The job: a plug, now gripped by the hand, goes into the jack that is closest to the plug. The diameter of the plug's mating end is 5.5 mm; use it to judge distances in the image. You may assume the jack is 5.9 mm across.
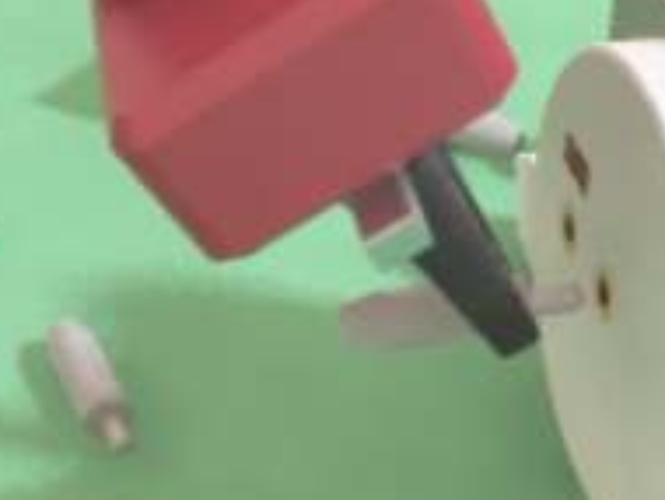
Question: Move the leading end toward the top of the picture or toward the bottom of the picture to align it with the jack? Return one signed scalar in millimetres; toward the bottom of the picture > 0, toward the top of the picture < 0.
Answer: 0.0
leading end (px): (579, 297)
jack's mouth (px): (603, 293)
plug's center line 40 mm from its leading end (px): (376, 321)
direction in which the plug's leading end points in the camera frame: [0.97, -0.15, 0.19]
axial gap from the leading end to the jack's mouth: 5.0 mm
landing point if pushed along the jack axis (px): (603, 293)
